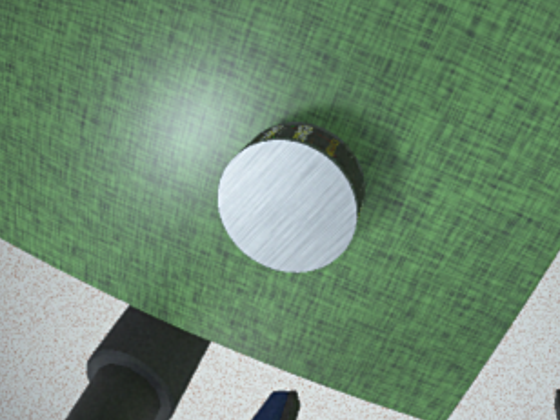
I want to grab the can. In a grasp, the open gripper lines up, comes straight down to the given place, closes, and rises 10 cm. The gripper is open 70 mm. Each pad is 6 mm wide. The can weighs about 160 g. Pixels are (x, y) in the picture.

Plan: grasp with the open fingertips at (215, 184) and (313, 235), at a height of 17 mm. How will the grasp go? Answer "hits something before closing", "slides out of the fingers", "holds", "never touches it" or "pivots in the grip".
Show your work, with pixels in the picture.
Way in: a finger hits the can at (308, 246).
Answer: hits something before closing
